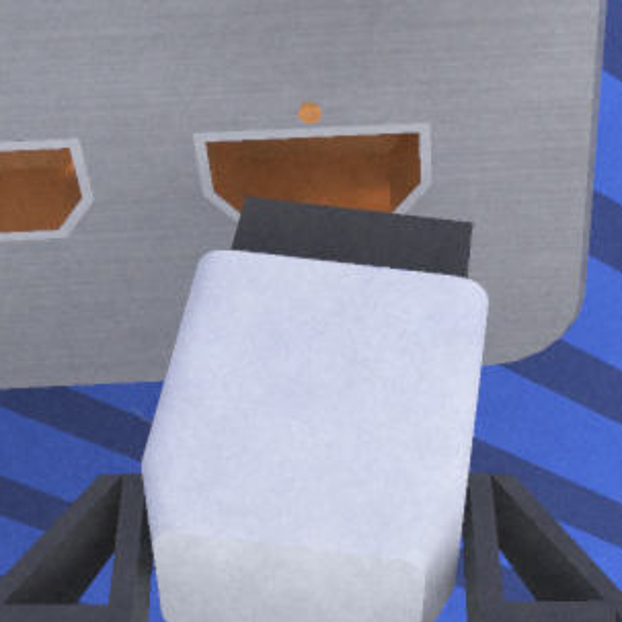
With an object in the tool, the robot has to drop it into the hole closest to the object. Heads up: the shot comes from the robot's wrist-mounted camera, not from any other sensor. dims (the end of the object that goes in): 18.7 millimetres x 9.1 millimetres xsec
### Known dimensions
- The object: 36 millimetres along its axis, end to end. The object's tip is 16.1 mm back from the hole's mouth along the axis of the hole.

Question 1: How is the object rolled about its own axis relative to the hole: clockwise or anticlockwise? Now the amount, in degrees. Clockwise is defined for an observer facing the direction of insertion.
4° clockwise

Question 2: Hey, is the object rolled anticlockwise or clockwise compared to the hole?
clockwise

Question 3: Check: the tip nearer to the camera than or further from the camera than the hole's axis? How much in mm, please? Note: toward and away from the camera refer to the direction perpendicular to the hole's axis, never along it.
6.2 mm nearer

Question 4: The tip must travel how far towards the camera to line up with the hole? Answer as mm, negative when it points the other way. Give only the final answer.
-6.2

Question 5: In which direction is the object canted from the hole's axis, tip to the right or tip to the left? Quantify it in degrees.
9° right

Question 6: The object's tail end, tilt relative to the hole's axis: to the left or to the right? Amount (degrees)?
9° left

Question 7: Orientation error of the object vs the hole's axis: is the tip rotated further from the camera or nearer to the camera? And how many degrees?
0°

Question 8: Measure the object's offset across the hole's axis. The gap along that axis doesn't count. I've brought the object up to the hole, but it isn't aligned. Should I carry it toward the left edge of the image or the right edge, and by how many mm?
The left edge, 3.6 mm

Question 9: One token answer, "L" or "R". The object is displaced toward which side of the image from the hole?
R
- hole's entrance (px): (316, 178)
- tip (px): (358, 248)
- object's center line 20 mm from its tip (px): (322, 428)
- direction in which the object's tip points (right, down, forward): [0.10, -0.78, 0.62]
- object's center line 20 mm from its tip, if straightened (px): (362, 430)
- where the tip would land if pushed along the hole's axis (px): (355, 124)
